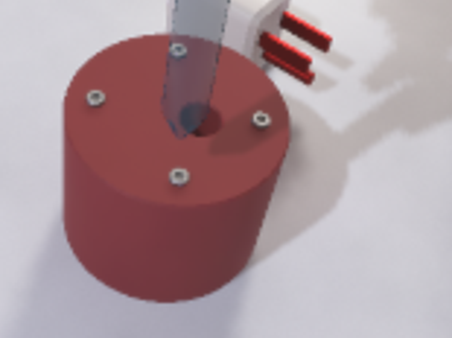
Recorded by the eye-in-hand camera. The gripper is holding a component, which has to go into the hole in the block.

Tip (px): [180, 135]
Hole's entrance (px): [200, 118]
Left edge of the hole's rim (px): [179, 114]
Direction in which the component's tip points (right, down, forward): [-0.15, 0.72, 0.68]
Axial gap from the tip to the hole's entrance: 14 mm
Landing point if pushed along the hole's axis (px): [173, 174]
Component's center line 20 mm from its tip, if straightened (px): [191, 70]
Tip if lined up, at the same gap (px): [208, 78]

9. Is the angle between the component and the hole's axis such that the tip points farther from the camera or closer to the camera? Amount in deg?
0.0 degrees

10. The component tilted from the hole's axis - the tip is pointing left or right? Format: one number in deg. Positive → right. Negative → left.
0.3

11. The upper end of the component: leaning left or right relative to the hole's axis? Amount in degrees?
0.3 degrees left

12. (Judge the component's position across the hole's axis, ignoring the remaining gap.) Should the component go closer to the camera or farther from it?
Farther

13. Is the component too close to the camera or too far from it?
Too close
